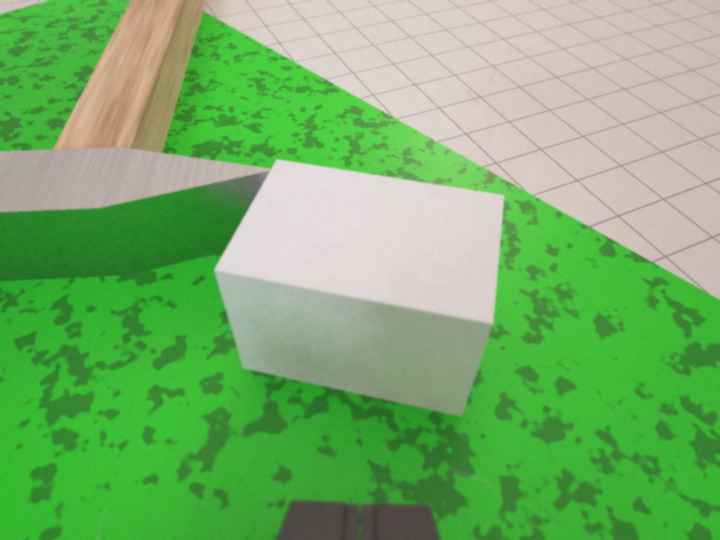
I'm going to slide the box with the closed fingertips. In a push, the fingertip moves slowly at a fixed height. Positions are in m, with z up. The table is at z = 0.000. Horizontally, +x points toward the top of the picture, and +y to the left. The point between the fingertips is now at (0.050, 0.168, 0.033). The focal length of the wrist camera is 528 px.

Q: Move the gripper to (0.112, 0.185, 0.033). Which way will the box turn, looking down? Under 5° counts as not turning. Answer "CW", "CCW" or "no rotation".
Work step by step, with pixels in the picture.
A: The push goes from (359, 538) to (286, 262).
In the picture, it goes mostly up.
The center of mass is at (367, 285). Projected to the push's height, it's at (368, 252).
The push's line passes left of the center of mass.
Pushing up, left of the center of mass, turns it clockwise.
Answer: CW
